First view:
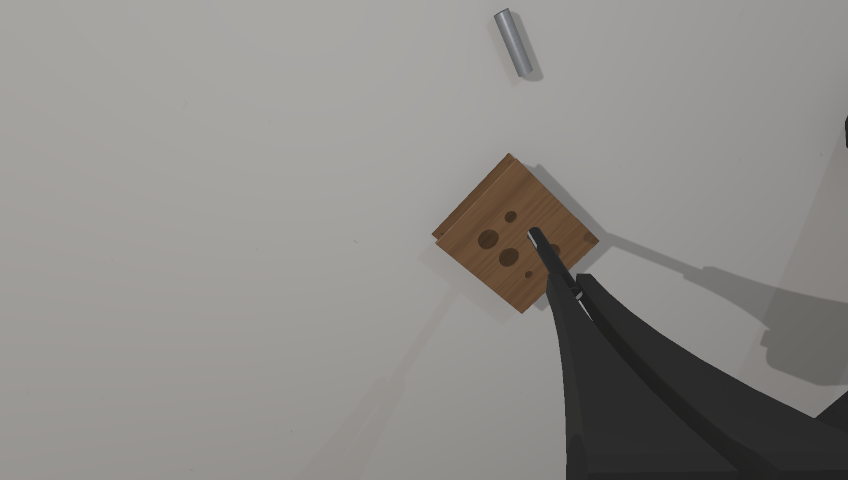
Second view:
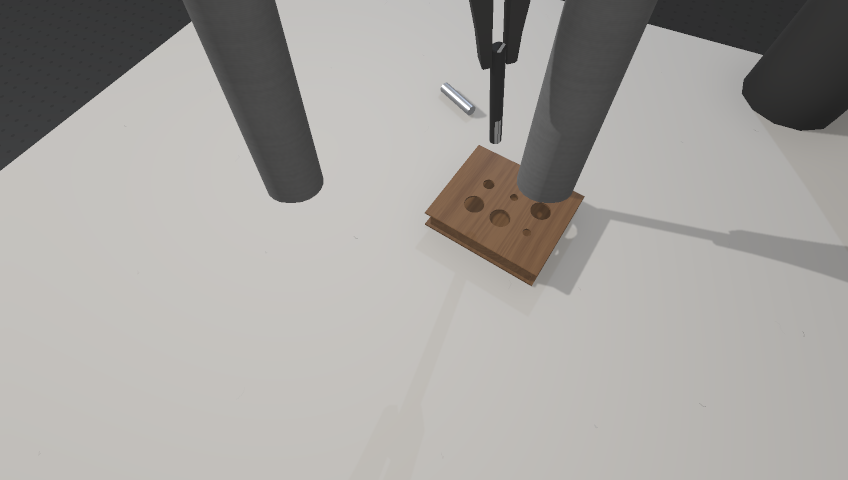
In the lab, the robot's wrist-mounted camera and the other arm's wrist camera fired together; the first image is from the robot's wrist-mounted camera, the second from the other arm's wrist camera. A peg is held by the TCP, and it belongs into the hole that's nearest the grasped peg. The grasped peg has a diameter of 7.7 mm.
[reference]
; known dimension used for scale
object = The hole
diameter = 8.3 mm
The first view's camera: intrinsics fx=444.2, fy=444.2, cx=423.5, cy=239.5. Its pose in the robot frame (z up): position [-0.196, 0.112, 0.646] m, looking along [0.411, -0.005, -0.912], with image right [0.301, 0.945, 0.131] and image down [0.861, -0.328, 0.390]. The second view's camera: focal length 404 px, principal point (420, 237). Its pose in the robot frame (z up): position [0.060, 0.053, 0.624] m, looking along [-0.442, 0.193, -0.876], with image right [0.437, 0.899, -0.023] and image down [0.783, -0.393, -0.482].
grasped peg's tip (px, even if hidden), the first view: (534, 233)
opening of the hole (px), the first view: (510, 217)
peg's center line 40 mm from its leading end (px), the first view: (554, 265)
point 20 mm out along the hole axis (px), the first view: (521, 228)
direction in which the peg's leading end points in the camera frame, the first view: [-0.01, -0.40, 0.92]
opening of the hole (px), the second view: (488, 184)
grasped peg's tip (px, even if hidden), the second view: (495, 139)
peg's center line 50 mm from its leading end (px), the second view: (497, 75)
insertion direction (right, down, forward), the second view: [0.02, 0.48, 0.88]
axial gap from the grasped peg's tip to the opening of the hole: 40.0 mm
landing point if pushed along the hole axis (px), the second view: (487, 178)
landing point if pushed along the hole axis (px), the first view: (511, 209)
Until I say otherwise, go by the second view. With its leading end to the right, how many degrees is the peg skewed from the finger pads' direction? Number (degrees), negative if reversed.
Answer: 0
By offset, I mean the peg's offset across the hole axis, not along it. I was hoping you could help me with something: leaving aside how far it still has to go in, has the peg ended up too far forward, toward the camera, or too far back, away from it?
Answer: back
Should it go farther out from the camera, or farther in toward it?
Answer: Farther in toward the camera, 4.8 mm.
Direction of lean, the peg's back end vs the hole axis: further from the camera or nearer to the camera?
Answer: nearer
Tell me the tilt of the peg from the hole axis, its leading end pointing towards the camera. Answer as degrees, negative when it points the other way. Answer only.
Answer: -3
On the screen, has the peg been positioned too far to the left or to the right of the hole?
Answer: It has been positioned too far to the left.
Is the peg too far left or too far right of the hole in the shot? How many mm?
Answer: Left, 1.8 mm
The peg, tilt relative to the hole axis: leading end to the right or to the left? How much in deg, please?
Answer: right, 6°
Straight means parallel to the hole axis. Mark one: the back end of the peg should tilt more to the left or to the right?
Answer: right
